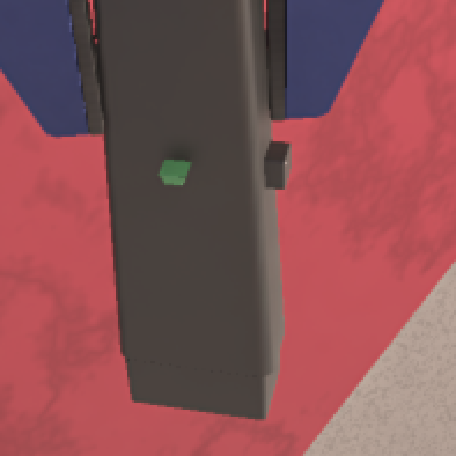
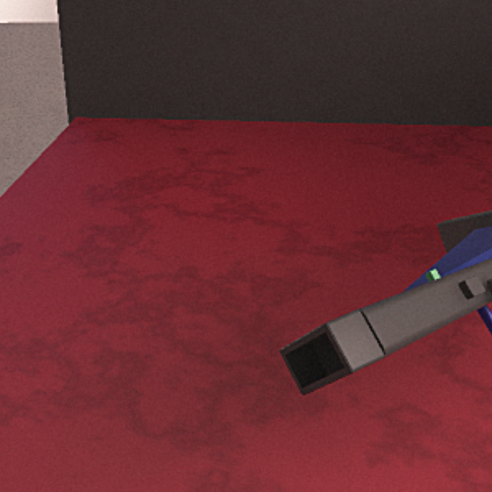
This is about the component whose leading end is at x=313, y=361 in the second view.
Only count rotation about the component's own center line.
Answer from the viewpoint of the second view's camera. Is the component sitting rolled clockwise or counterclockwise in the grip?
counterclockwise

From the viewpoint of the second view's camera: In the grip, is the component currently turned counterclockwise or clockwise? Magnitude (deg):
counterclockwise, 16°

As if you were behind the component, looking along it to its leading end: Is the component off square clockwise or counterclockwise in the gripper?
clockwise
